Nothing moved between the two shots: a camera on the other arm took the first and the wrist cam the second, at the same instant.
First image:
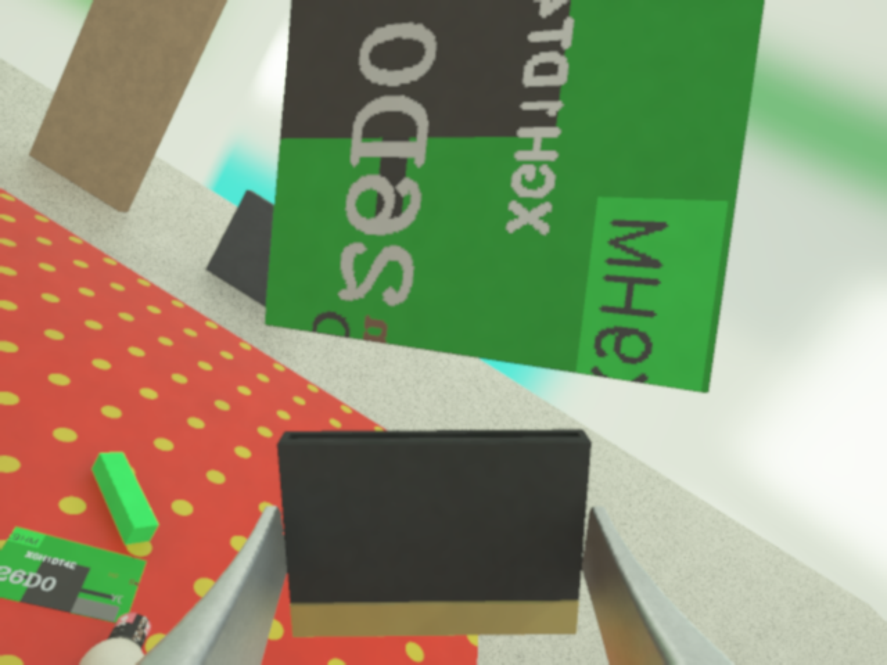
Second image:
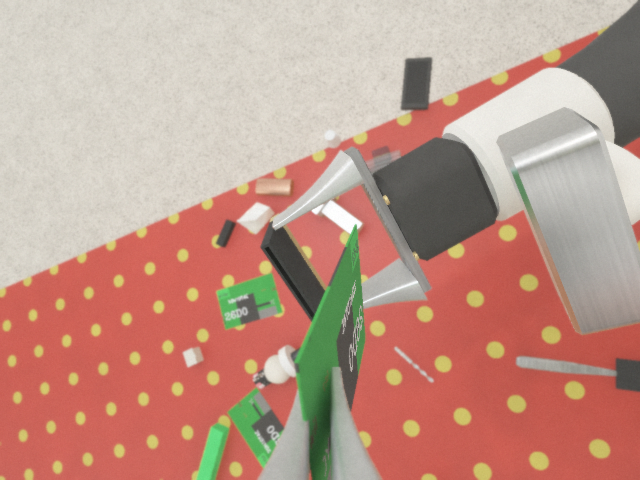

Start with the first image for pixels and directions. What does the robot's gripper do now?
Swing the gripped item's rear end 6° left and 11° closer to the camera, pivoting on its tip. Turn it 24° counterclockwise, as seen from its rear end. Move the gripped item 2.5 mm left and 34.8 mm farther from the camera. Then guide it straight in.
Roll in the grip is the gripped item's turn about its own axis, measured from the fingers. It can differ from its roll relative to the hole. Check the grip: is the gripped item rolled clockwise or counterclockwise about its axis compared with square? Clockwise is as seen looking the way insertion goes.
Counterclockwise
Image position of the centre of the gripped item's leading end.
[451, 354]
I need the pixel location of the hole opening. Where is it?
[434, 435]
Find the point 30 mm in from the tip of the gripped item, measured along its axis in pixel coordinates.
[480, 90]
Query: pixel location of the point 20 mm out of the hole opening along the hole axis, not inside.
[434, 334]
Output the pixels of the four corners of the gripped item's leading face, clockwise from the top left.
[272, 326], [276, 326], [692, 390], [693, 391]
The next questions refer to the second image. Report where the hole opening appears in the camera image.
[296, 291]
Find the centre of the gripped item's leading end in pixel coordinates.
[360, 284]
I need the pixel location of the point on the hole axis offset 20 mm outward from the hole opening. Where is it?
[293, 312]
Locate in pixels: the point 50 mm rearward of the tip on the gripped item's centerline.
[339, 360]
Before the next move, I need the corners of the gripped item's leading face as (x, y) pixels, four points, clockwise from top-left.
[355, 226], [357, 226], [365, 336], [363, 336]
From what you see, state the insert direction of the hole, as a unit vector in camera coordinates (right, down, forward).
[0.02, -0.36, 0.93]
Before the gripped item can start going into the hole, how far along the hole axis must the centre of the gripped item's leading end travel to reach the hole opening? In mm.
27.4 mm
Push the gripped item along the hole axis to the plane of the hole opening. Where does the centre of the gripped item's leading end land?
[355, 257]
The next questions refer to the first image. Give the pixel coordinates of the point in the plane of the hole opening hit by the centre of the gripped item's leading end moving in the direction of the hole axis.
[450, 556]
